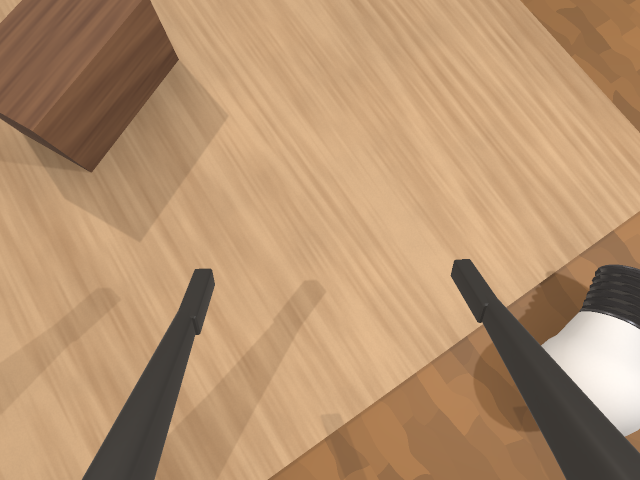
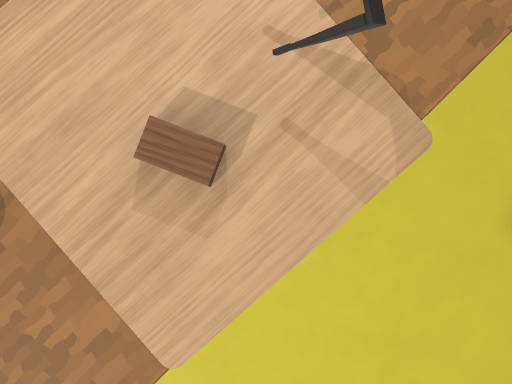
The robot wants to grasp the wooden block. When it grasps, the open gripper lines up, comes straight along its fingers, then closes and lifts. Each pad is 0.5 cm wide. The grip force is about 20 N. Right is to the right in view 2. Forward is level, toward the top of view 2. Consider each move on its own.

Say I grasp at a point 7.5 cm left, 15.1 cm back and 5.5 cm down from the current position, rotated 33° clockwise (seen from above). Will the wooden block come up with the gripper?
Yes

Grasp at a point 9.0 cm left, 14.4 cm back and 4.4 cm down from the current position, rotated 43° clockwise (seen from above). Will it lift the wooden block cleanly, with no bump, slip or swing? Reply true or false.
true

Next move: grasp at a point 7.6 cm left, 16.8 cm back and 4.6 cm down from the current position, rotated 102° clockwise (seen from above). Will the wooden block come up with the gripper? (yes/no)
no
